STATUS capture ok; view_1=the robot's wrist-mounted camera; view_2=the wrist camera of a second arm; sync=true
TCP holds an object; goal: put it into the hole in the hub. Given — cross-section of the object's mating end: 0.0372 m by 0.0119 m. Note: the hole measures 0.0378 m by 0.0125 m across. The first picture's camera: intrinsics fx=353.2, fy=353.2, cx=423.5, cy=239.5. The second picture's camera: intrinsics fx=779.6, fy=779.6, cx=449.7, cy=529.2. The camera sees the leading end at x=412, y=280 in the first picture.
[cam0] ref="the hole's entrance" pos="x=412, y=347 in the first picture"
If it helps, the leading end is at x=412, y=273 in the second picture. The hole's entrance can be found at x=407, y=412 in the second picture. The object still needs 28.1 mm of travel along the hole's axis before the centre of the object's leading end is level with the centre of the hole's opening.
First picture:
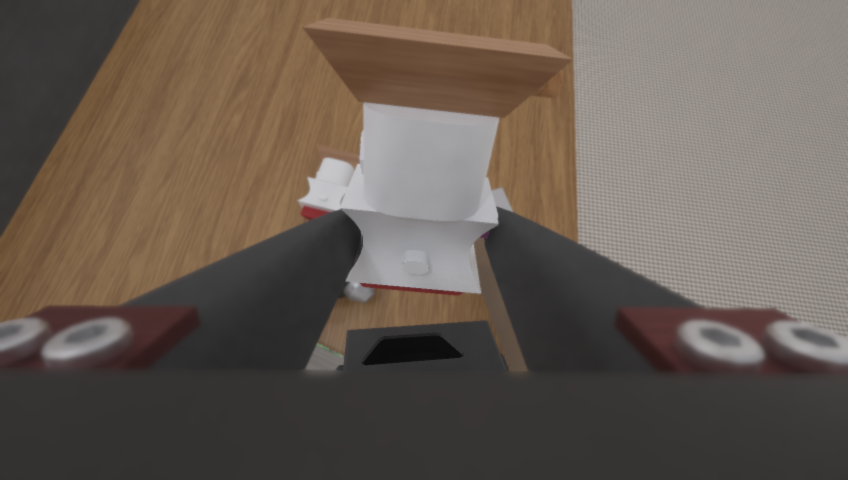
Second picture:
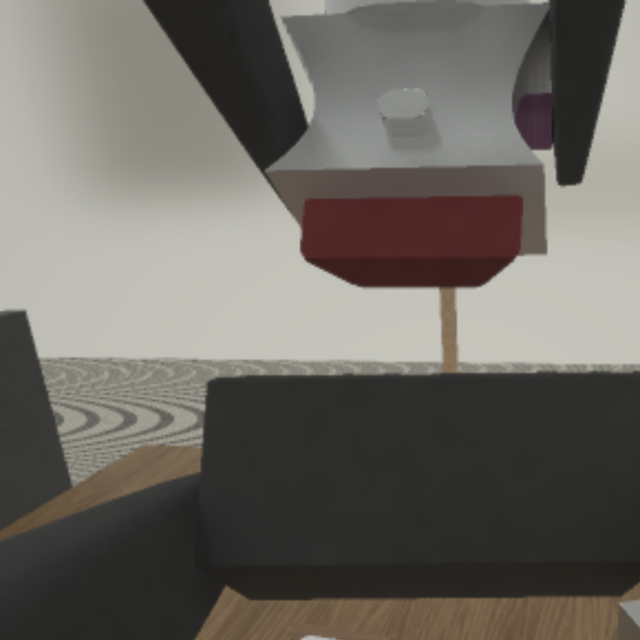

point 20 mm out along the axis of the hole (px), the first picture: x=412, y=308
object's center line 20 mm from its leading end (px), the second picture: x=421, y=164
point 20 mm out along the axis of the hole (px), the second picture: x=407, y=296
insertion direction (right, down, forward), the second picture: [0.01, 0.97, -0.24]
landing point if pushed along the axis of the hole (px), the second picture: x=412, y=426
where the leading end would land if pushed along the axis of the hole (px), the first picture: x=412, y=335
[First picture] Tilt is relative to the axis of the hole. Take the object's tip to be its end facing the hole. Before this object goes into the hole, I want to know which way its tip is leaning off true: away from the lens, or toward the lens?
Away from the lens
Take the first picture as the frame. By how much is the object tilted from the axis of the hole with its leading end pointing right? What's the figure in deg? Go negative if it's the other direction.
-5
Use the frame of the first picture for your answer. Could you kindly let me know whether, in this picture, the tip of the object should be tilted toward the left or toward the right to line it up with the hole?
The tip should be tilted toward the right.
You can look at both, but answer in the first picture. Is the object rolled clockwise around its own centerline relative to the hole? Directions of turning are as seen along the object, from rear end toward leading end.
yes
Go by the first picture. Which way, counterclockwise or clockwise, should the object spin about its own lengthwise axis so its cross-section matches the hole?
counterclockwise
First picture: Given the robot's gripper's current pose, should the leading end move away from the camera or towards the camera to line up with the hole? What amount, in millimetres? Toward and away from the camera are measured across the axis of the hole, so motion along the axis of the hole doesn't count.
6 mm towards
